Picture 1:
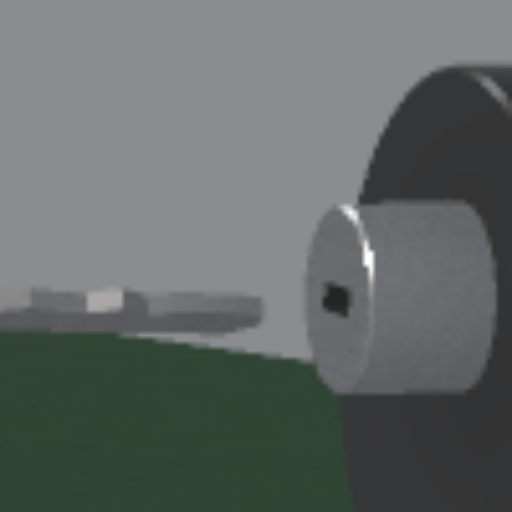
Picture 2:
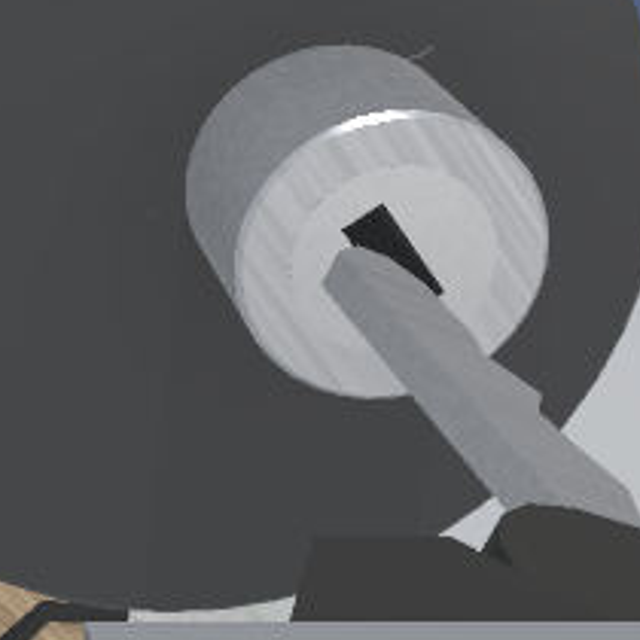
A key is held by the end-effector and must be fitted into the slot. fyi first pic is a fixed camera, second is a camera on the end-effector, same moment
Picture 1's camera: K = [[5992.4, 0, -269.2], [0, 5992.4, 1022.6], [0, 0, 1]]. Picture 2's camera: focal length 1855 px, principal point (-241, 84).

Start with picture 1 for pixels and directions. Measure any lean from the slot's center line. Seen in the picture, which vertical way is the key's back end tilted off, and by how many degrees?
Up, 2°
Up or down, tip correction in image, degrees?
Up 2°
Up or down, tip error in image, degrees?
Down 2°
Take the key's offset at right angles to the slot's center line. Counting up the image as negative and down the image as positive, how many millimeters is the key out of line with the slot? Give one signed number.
+1.1 mm
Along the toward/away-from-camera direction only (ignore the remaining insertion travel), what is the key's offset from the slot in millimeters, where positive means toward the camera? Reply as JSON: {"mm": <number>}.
{"mm": -4.7}
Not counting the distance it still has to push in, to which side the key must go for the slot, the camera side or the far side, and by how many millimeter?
To the camera side, 4.7 mm.
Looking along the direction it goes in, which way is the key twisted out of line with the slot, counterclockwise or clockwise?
It's twisted 31° counterclockwise out of line.
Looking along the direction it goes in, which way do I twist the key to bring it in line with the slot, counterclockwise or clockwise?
Twist it 31° clockwise.
